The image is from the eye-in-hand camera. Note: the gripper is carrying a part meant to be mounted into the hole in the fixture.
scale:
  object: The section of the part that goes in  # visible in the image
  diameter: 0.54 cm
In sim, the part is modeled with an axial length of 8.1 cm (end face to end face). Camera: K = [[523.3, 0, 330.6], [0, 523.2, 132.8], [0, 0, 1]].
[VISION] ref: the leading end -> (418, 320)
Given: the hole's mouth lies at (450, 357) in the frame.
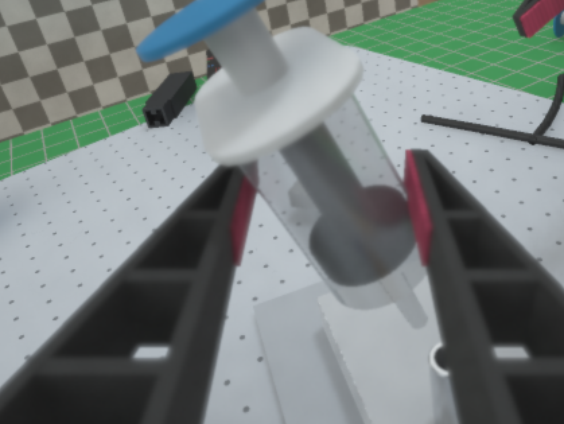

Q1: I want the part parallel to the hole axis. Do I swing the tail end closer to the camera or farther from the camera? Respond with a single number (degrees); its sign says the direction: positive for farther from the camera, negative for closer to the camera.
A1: 3.4
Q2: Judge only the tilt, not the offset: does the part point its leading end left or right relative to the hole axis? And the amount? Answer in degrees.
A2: 19.0 degrees right
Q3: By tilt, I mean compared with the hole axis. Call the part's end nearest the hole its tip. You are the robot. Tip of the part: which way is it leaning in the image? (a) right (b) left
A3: a
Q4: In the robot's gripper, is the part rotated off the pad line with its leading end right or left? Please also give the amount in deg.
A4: 27.7 degrees right
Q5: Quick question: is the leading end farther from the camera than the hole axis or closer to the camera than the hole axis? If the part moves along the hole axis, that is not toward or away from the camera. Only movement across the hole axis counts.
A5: farther
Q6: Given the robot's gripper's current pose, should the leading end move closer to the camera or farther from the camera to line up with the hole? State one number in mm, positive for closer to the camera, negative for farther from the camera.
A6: 1.9
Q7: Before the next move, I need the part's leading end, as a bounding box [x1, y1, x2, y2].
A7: [410, 312, 427, 329]
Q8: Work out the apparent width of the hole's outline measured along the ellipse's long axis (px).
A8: 34
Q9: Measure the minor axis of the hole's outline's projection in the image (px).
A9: 28
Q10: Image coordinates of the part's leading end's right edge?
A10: (427, 318)
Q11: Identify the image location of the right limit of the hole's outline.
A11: (467, 357)
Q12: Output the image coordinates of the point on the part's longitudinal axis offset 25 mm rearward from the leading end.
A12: (370, 244)
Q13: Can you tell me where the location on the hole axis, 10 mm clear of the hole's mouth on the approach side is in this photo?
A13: (448, 326)
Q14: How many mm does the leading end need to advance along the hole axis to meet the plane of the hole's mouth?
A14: 10.0 mm
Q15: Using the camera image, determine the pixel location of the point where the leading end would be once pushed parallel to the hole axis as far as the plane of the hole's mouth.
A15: (421, 351)
